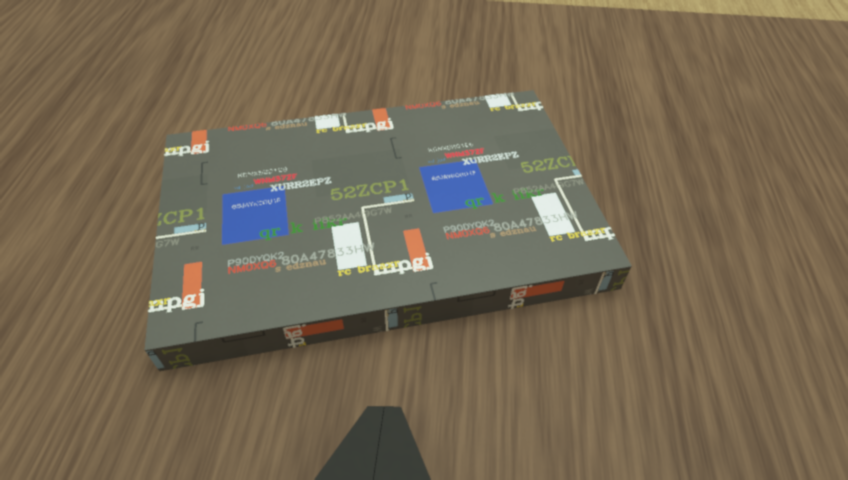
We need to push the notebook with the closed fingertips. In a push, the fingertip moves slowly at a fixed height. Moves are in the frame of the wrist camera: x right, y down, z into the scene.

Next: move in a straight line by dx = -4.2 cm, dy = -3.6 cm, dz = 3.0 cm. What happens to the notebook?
It slides, and turns clockwise by about 15° (seen from above).

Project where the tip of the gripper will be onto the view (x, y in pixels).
[262, 278]

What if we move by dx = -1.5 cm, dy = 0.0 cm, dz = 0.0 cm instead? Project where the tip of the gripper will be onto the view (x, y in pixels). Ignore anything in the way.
[329, 416]

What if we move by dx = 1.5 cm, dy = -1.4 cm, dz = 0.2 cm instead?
[439, 365]

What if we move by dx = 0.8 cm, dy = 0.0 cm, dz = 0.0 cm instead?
[412, 416]
